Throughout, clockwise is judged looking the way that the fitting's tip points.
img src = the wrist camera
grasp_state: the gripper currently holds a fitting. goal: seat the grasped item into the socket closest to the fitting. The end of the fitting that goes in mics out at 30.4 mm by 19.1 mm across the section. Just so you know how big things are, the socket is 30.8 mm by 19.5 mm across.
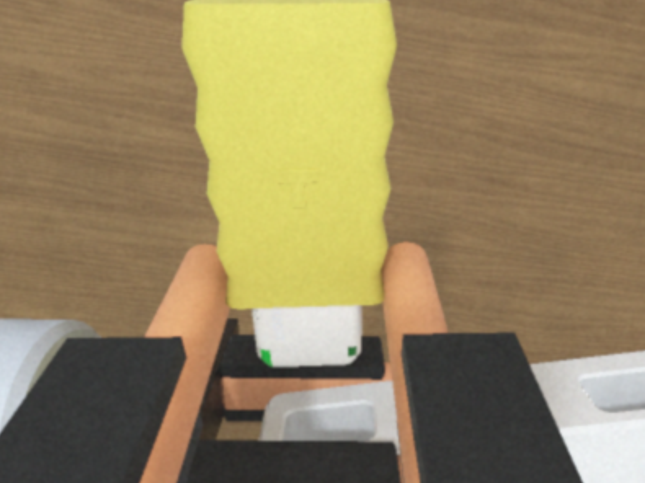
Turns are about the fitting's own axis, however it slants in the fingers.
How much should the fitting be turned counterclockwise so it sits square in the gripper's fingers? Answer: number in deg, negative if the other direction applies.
-2

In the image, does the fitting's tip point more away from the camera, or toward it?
away
